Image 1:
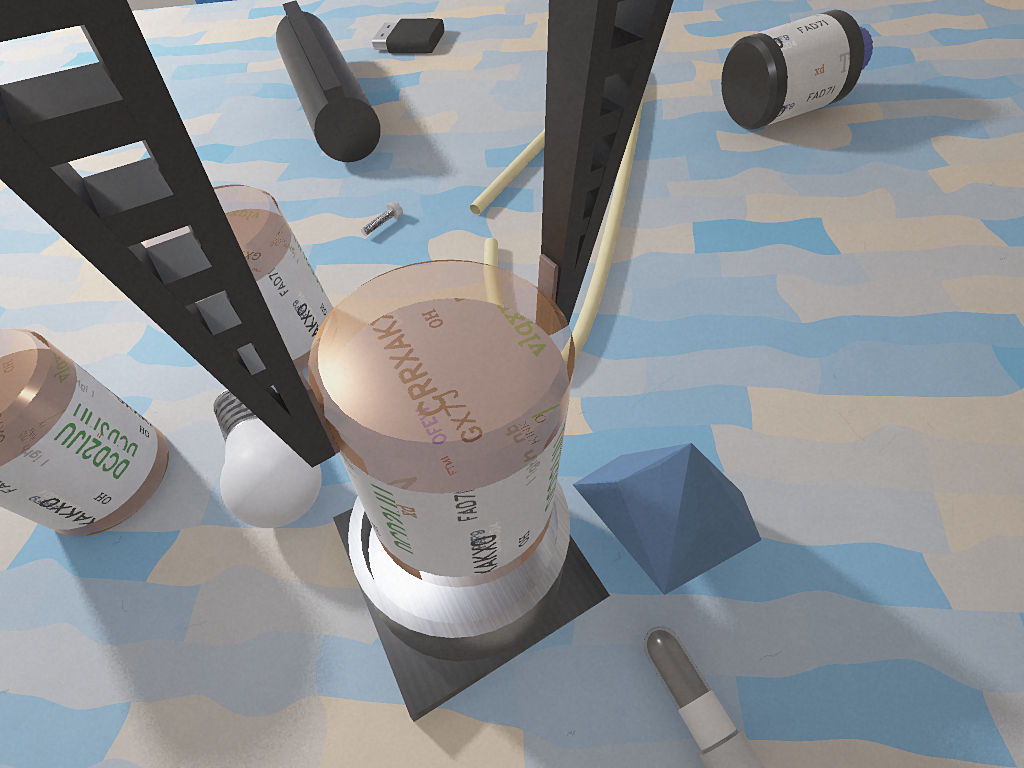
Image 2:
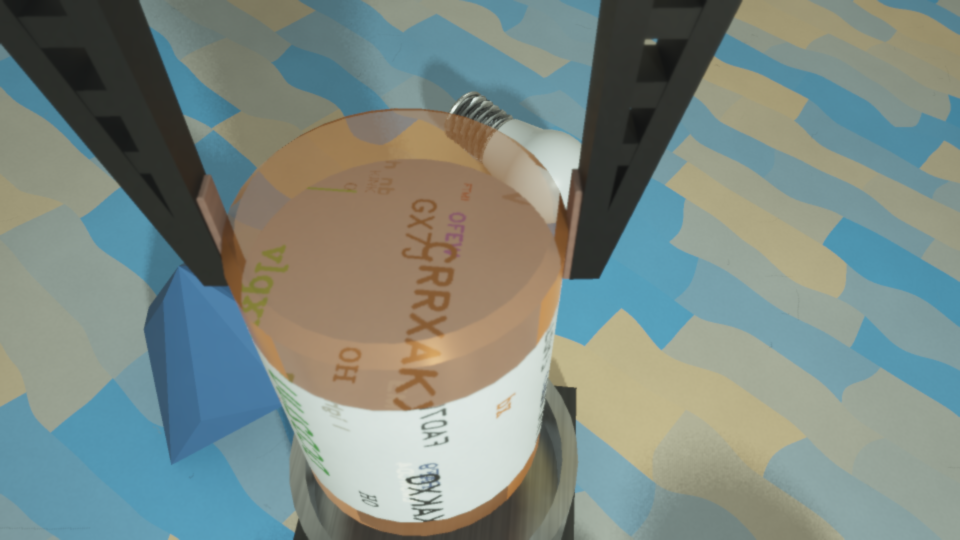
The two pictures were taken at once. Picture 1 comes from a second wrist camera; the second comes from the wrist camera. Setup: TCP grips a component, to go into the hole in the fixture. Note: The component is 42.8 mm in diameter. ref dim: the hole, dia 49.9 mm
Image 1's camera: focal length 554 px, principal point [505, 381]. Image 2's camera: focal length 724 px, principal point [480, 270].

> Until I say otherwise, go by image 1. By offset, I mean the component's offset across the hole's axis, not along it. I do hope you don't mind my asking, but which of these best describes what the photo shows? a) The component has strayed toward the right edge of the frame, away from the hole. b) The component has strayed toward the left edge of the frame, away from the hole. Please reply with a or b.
a

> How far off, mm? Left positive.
-1.5 mm

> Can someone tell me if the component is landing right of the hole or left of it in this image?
It's landing right of it.
